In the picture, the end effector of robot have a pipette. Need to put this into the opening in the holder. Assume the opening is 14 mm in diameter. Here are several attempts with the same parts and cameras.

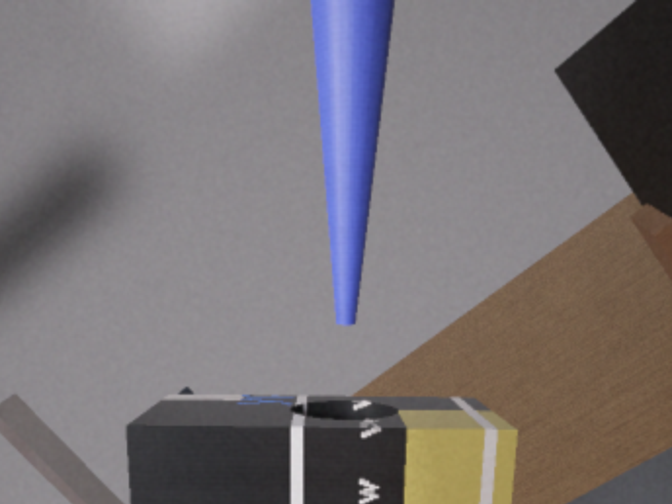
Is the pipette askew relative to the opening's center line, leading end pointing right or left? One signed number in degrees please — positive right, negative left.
0

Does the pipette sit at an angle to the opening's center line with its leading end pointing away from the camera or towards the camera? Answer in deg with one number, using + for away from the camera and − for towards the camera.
0

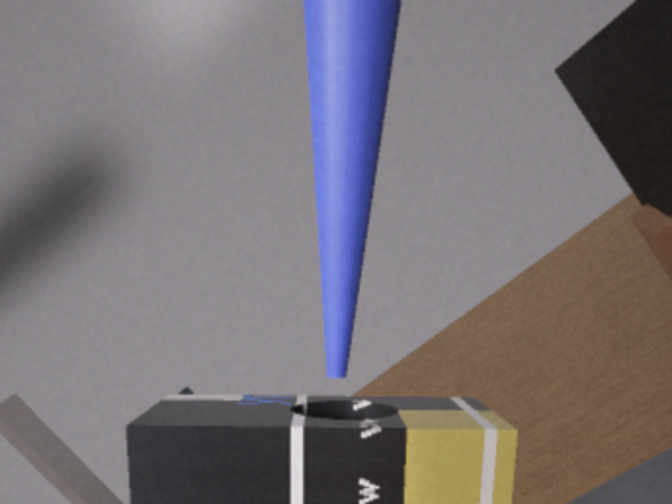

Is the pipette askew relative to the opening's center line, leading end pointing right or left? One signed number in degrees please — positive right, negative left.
-1

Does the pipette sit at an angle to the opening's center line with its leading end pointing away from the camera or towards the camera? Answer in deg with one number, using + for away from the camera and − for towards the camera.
+4

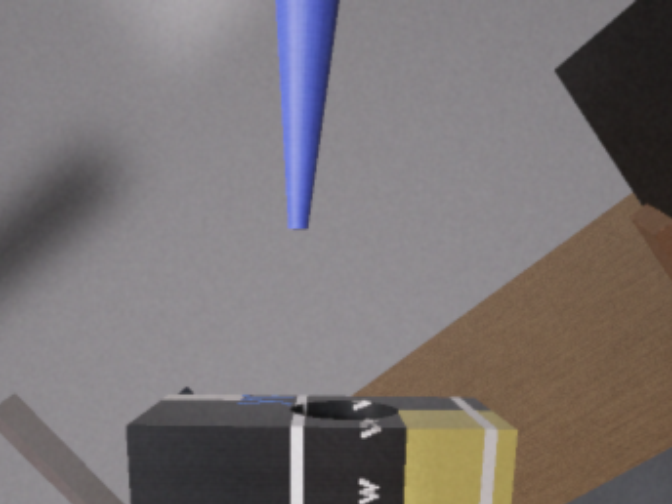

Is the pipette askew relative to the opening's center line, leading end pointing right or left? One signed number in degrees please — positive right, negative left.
-2

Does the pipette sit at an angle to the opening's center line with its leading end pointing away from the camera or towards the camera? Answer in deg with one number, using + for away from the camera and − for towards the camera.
+1

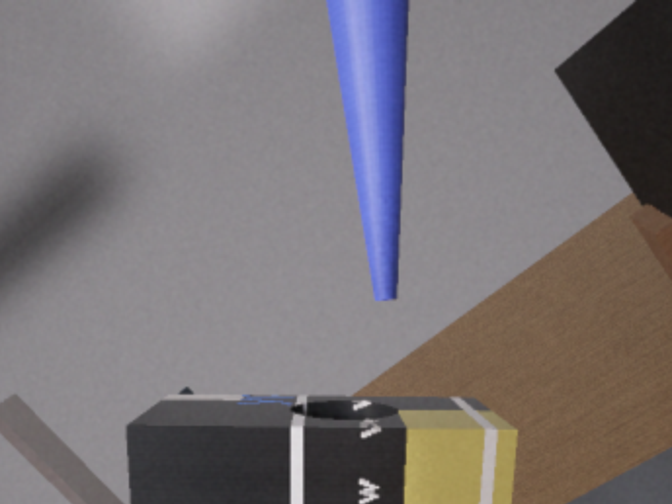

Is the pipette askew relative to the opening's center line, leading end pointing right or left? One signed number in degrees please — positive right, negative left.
+6

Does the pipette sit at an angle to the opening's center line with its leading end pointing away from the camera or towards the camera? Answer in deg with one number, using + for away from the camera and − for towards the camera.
-3

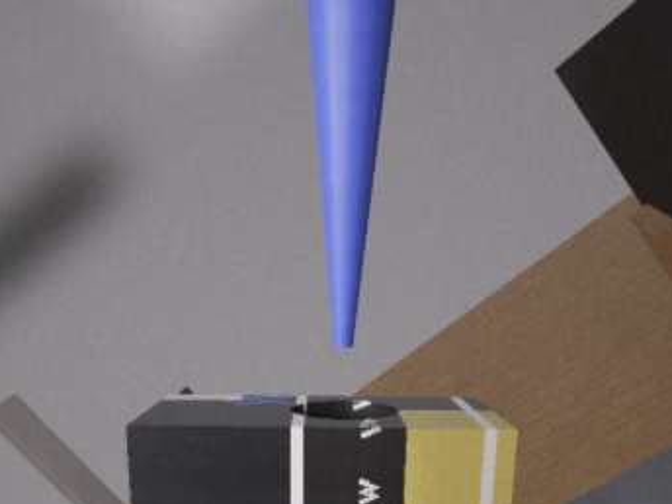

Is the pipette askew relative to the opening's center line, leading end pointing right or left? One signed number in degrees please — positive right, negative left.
0

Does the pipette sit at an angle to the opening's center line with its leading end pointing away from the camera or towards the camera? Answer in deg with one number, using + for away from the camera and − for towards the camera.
0

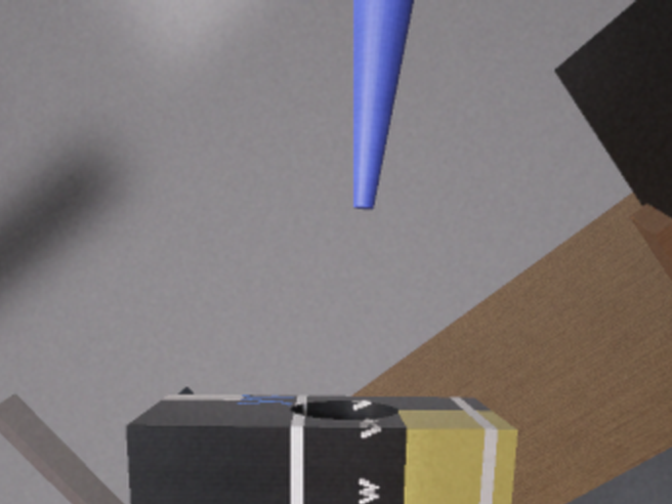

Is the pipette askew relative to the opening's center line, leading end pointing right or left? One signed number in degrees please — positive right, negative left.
-4

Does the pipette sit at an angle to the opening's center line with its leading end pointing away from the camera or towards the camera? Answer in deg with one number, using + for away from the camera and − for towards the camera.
-3

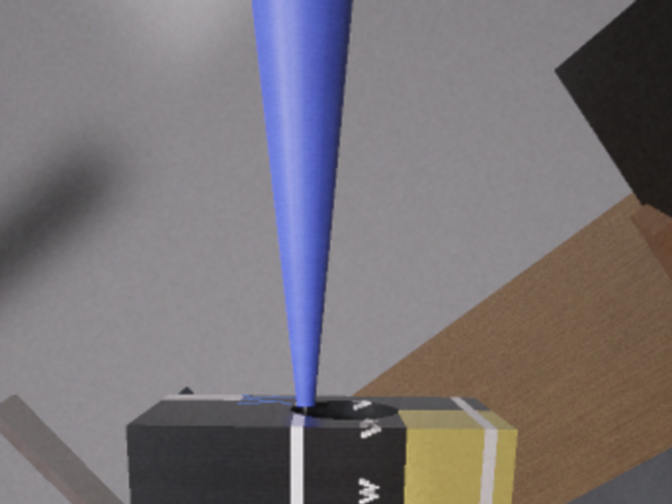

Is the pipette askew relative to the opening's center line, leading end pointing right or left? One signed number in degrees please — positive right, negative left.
+1

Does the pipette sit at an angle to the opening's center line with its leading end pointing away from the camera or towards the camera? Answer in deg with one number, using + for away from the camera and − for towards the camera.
0

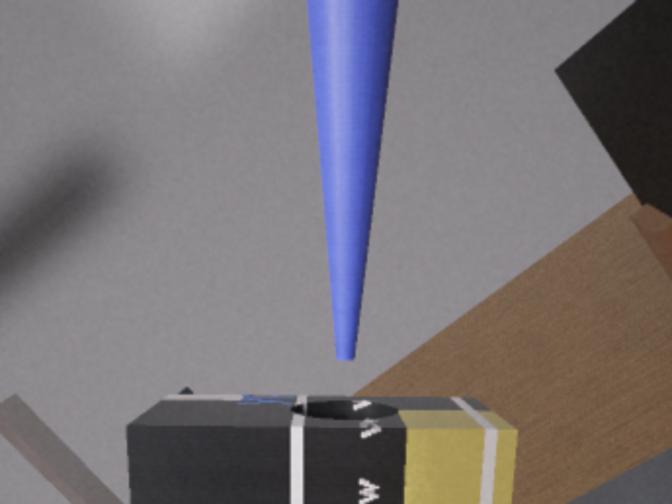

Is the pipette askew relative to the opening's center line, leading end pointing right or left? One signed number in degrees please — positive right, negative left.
0

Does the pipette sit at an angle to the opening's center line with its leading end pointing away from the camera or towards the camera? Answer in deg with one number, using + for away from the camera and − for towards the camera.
+2
